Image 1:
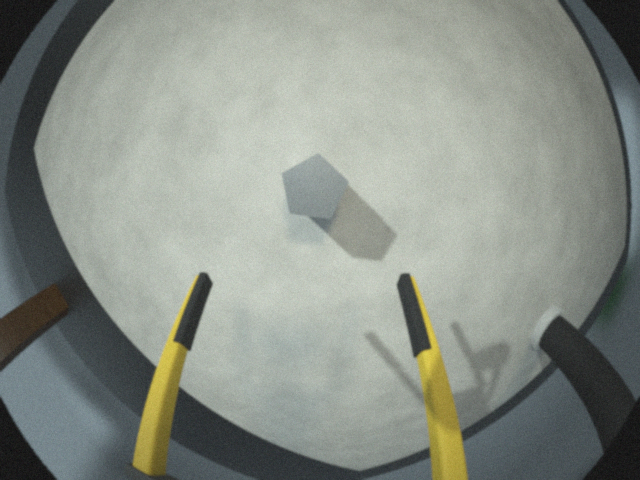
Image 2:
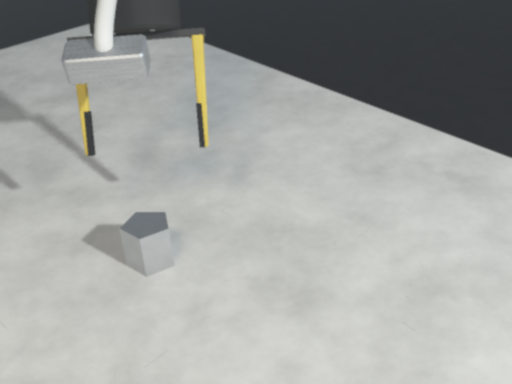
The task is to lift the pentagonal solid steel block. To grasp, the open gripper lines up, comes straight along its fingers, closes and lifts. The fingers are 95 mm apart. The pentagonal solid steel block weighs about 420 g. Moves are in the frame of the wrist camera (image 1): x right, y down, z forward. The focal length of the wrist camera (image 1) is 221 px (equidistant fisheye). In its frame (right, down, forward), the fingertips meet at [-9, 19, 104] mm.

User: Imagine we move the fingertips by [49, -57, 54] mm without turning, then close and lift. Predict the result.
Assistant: A finger hits the pentagonal solid steel block on the way in.

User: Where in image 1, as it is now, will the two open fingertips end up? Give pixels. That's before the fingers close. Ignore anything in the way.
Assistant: [309, 188] and [430, 191]

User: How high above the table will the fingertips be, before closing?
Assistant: 24 mm
